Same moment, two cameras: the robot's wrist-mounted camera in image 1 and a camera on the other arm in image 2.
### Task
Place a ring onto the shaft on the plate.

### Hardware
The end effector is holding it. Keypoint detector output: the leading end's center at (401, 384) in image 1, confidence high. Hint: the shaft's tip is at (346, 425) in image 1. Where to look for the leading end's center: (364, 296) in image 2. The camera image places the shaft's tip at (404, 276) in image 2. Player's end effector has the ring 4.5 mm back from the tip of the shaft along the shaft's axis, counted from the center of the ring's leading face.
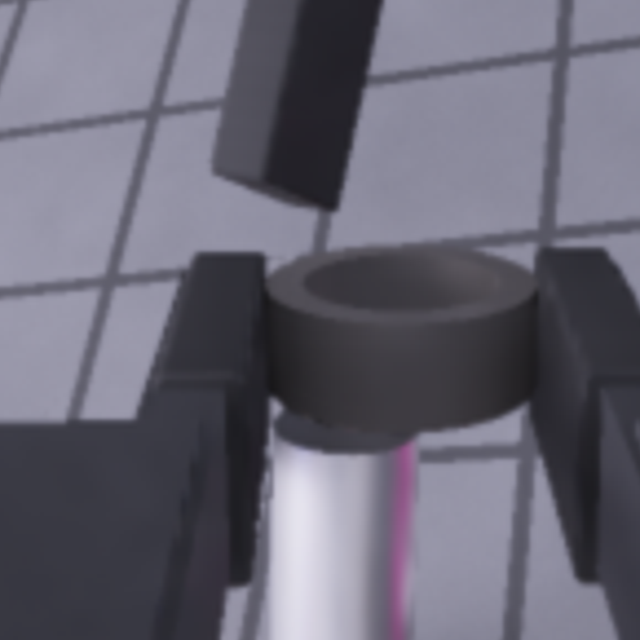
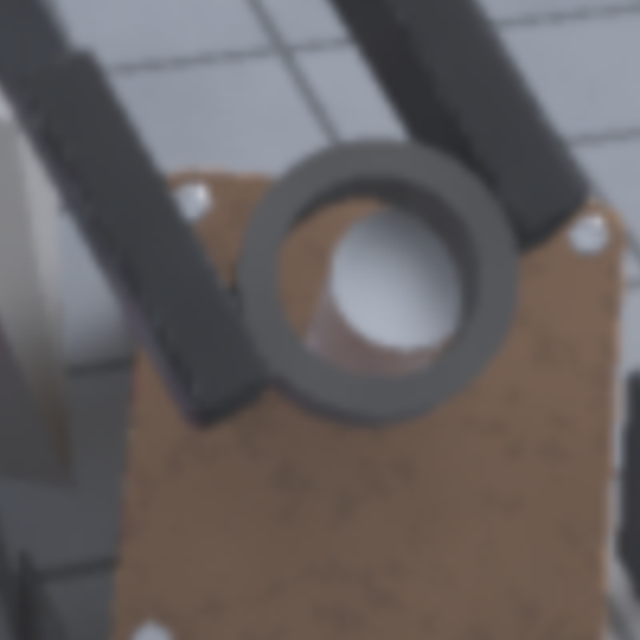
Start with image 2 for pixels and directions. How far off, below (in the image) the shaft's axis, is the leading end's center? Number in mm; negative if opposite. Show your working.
Leading end at (364, 296), shaft at (404, 276)
Gap along the axis ≈ 4.5 mm
Pushed straight on, it lands at (360, 304)
Its miss has a component of 28.1 px down in the image
Scale that way ≈ 9.34 px/mm
Offset = 28.1 / 9.34 = 3.0 mm
=> +3.0
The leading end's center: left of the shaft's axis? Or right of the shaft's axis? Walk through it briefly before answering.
Leading end at (364, 296), shaft at (404, 276)
Gap along the axis ≈ 4.5 mm
Pushed straight on, it lands at (360, 304)
Its miss has a component of 44.6 px left
Scale that way ≈ 9.53 px/mm
Offset = 44.6 / 9.53 = 4.7 mm
=> Left
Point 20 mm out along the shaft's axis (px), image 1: (349, 239)
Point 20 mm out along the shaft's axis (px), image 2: (428, 232)
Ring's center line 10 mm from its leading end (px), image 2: (377, 277)
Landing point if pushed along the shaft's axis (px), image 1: (400, 424)
